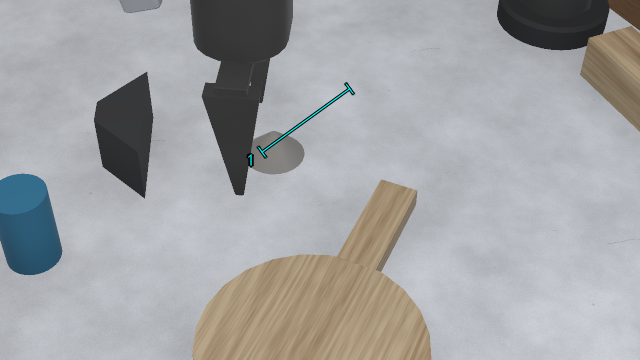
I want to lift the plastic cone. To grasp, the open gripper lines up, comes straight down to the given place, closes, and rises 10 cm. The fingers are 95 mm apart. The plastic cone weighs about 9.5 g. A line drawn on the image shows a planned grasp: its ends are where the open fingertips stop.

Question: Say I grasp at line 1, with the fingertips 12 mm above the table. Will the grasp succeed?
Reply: No.
